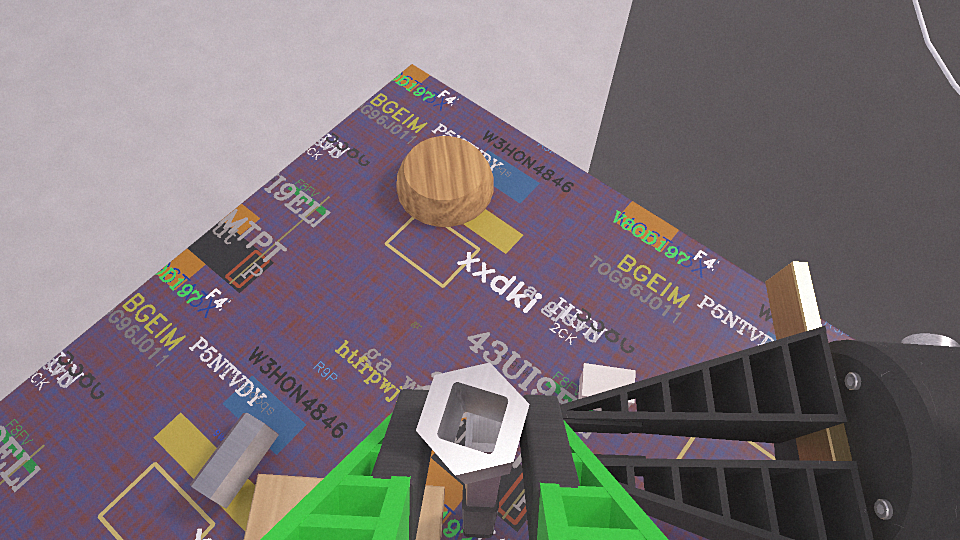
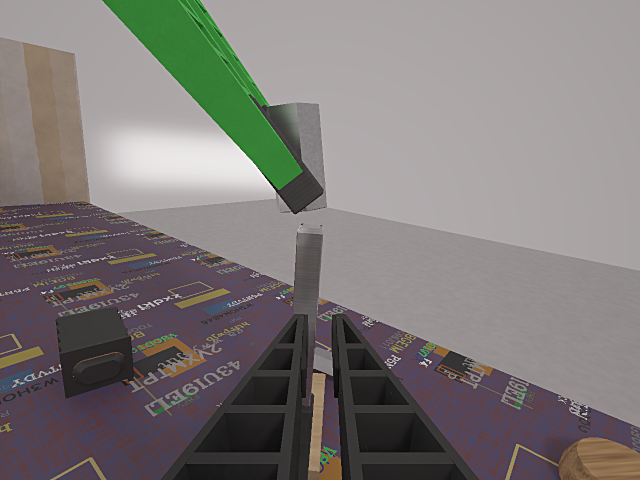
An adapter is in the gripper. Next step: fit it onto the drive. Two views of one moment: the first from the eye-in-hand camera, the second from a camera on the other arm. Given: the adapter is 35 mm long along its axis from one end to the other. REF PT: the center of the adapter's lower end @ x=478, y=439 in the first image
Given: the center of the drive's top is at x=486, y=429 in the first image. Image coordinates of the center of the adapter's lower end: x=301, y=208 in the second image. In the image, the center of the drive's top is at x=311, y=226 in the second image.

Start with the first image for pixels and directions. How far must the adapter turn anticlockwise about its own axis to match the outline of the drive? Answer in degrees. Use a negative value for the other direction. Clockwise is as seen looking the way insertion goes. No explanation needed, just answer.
15
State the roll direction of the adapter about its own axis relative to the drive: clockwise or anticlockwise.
clockwise
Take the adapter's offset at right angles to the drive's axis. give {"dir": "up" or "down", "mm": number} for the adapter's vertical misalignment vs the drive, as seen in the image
{"dir": "down", "mm": 3.9}
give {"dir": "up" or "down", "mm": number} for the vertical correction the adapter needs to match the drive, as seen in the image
{"dir": "up", "mm": 3.9}
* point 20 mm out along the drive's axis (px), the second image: x=314, y=170
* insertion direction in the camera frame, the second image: [-0.07, 0.96, 0.26]
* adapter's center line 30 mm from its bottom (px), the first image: x=474, y=421
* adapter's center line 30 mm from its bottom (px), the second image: x=293, y=123
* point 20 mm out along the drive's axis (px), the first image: x=488, y=402
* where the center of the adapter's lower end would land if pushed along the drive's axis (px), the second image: x=300, y=224
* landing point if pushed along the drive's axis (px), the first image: x=478, y=446
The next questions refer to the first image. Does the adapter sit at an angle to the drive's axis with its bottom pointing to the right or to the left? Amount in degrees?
right, 2 deg
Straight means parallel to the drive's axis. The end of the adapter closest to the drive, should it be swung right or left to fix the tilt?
It should be swung left.
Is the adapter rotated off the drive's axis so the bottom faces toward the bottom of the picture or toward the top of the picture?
up
